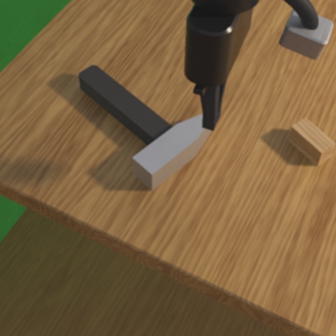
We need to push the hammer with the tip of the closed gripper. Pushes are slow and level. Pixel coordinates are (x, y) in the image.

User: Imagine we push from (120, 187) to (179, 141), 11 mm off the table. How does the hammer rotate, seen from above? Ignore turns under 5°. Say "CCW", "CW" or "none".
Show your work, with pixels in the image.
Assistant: In the image, it goes mostly right.
The center of mass is at (170, 146).
The push's line passes through the center of mass.
Pushing right, through the center of mass, slides it with almost no turn.
Answer: none
